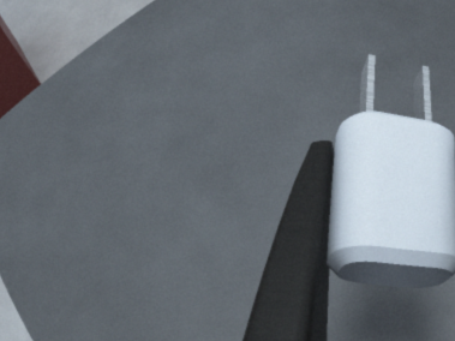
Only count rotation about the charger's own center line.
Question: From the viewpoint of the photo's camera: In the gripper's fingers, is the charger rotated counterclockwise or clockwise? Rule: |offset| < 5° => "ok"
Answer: Clockwise
